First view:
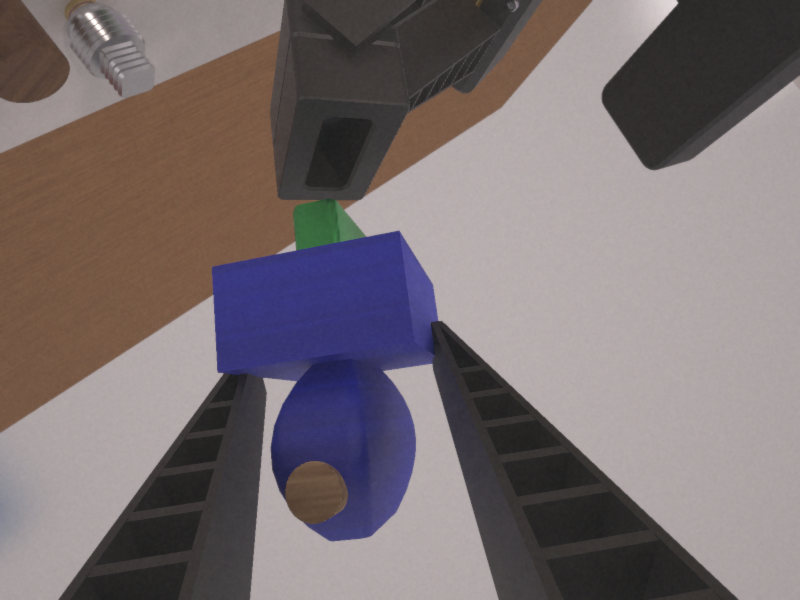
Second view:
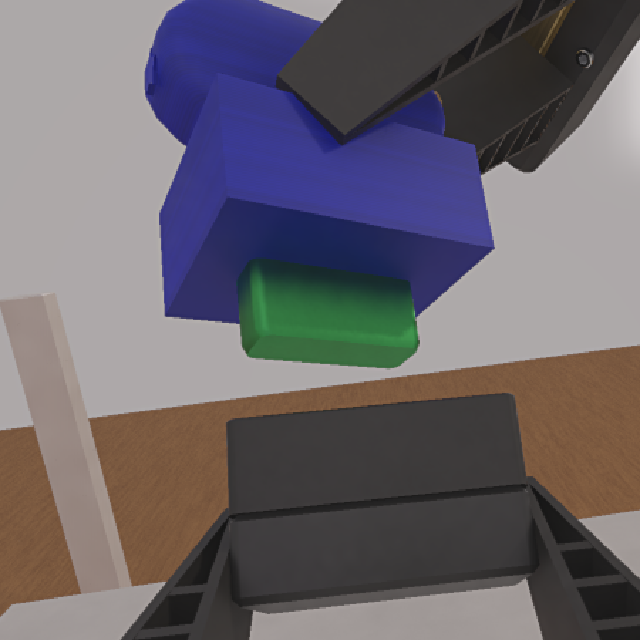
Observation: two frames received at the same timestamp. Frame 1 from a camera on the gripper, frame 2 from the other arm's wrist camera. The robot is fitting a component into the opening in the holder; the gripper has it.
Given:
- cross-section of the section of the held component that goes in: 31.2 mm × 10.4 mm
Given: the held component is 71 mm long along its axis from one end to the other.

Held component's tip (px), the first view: (333, 223)
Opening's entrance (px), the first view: (336, 158)
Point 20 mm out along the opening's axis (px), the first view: (345, 233)
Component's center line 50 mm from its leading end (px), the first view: (355, 427)
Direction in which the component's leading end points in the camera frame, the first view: [-0.13, -0.97, 0.22]
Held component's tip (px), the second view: (335, 353)
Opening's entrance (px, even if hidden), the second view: (375, 427)
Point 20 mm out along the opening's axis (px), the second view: (366, 320)
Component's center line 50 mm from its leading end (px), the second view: (306, 118)
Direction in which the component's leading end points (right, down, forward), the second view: [0.16, 0.95, -0.28]
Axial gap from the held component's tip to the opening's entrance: 15 mm
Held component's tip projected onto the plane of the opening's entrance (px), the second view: (341, 432)
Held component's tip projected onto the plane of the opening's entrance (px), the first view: (327, 171)
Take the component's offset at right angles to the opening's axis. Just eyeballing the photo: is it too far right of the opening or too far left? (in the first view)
It's too far left.
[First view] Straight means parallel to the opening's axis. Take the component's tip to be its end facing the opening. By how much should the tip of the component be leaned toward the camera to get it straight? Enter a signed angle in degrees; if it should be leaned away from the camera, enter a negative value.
-2°
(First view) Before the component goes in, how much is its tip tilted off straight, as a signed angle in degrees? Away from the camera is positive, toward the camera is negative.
-2°
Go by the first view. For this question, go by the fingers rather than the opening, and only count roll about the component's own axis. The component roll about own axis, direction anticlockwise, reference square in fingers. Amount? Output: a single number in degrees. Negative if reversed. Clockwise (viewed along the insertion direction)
15
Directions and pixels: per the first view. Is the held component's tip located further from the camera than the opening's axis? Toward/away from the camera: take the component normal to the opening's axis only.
Yes
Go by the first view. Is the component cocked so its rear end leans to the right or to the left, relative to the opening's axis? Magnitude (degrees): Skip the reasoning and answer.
Left, 1°
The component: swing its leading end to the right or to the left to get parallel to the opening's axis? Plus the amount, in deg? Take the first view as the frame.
Left, 1°
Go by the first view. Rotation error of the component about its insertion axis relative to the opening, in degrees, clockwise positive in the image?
-30
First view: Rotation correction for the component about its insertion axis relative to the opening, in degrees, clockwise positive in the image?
+30
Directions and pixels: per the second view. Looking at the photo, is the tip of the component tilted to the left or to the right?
To the right.
